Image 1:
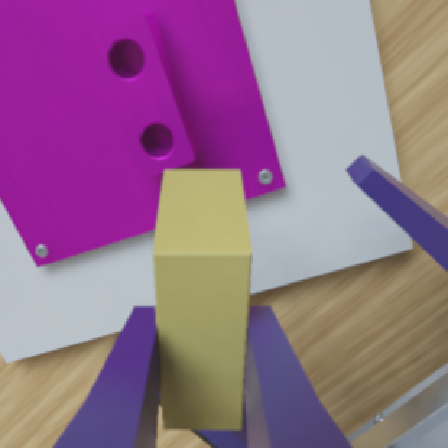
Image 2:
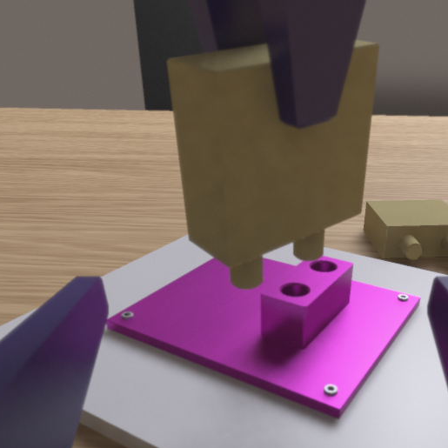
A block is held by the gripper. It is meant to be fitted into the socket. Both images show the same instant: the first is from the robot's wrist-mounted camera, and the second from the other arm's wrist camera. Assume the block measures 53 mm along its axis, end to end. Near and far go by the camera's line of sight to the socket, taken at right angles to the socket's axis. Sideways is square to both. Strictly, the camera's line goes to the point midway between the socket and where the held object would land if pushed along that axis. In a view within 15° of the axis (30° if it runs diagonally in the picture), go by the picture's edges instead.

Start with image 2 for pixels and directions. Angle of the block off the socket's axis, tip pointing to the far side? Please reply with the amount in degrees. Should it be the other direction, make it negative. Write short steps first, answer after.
If it were straight, the block would be seen about 65° from end-on
It's seen about 58° from end-on
Its rear end leans 65 - 58 = 7° to the near side, so its tip points to the far side
Answer: +7
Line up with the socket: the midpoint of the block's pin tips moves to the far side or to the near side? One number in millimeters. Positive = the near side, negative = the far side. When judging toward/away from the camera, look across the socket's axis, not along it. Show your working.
Image 2: tip at [278, 267], socket at [309, 277]
Image 1: tip at [202, 232], socket at [142, 102]
Let g be the gap along the axis, d the offset away from image 2's camera, and s the offset to the right in image 2
s ≈ -9.7 mm
In image 2 it looks 2.2 mm out along the axis: 0.9 g + 0.44 d + 0.01 s = 2.2
In image 1 it looks 34.6 mm across the axis (down is positive): -0.99 d - 0.12 s = 34.6
Solving: g = 19.1 mm, d = -33.8 mm
Answer: -33.8
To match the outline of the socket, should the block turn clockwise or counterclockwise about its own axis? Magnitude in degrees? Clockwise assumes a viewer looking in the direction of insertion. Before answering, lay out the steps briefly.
Across its tip, its midline runs from [234, 287] to [318, 249]
Matched to the socket, that would run from [248, 294] to [304, 244]
So it's rolled about 20° clockwise
Answer: Counterclockwise, 20°
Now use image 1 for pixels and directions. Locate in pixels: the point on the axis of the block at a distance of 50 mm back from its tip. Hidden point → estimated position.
[202, 342]
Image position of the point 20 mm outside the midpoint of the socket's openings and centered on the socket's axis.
[128, 115]
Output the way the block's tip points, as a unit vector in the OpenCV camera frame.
[0.00, -0.60, 0.80]
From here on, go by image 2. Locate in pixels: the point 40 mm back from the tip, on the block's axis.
[278, 116]
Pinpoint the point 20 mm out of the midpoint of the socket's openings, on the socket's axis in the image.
[312, 222]
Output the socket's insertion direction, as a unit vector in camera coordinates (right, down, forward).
[-0.01, 0.86, 0.50]
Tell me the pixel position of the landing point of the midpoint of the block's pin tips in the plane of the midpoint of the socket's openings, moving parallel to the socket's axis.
[277, 326]
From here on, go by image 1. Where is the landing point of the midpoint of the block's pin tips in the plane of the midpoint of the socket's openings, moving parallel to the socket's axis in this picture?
[207, 210]
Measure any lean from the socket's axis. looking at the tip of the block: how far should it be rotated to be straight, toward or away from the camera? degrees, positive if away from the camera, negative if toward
+3°
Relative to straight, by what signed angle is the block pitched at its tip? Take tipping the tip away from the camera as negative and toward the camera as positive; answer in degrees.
+3°
